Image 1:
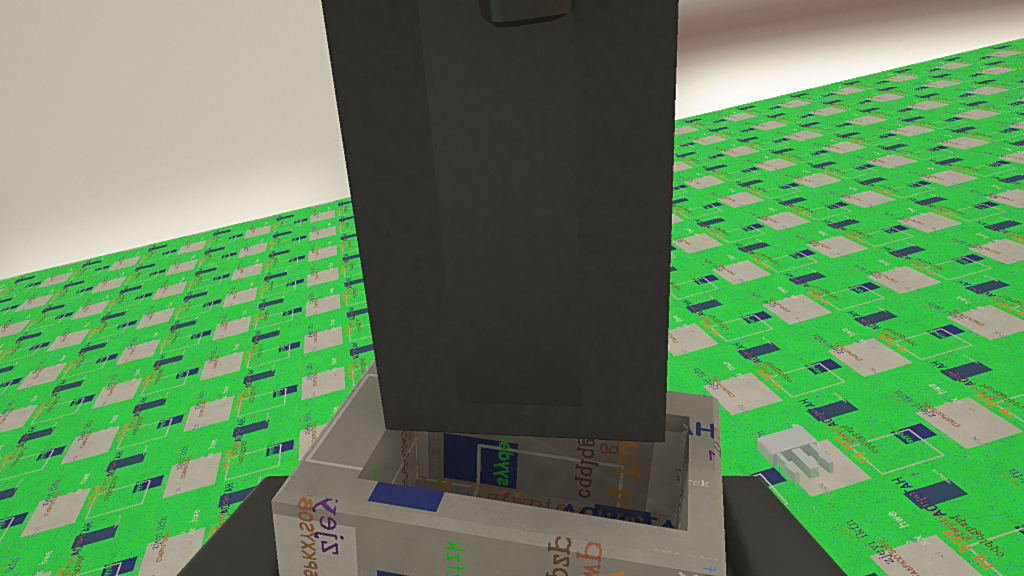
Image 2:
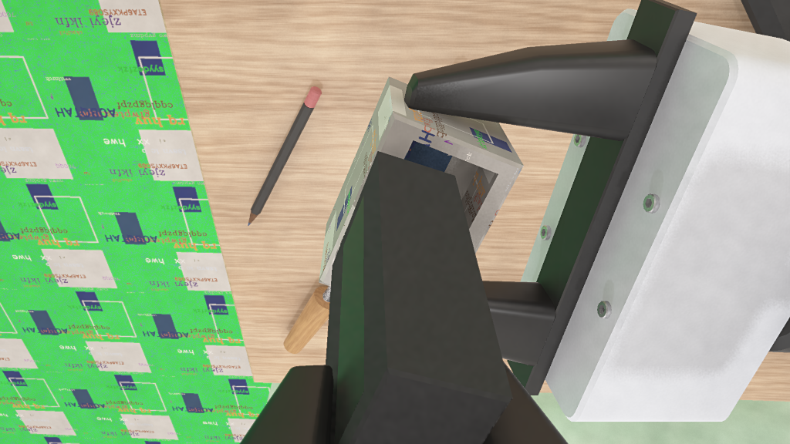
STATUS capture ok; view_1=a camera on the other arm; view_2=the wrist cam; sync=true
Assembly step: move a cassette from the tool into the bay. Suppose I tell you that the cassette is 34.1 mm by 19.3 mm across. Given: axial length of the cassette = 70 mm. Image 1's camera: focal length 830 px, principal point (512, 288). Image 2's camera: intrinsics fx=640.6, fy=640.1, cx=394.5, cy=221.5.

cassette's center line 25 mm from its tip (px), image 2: (395, 283)
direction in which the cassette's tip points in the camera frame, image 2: [-0.04, -0.53, 0.85]
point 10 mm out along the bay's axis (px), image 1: (538, 375)
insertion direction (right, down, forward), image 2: [-0.04, -0.45, 0.89]
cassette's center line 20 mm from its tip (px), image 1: (524, 255)
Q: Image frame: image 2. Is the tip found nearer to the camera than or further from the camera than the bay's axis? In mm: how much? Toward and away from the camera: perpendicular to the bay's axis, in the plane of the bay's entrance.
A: 2.5 mm nearer
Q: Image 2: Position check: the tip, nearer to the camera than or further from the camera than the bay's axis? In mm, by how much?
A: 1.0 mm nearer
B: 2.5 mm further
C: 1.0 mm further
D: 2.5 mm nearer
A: D
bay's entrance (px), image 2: (424, 222)
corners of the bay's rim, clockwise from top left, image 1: (416, 379), (689, 416), (687, 531), (356, 478)
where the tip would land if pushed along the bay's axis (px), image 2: (390, 217)
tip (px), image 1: (532, 394)
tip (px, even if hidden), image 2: (391, 221)
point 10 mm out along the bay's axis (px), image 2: (427, 241)
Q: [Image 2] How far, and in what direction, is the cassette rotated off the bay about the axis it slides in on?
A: 3 degrees counterclockwise
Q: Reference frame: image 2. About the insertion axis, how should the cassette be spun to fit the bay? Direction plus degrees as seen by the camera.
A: CW 3°
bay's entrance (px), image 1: (534, 445)
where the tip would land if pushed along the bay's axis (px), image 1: (531, 407)
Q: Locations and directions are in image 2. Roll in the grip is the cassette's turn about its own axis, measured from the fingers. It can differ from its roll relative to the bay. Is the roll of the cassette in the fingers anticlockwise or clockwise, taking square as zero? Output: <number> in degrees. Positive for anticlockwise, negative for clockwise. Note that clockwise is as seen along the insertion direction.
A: -22
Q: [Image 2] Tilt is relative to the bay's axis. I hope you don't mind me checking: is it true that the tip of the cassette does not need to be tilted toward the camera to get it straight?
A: Yes
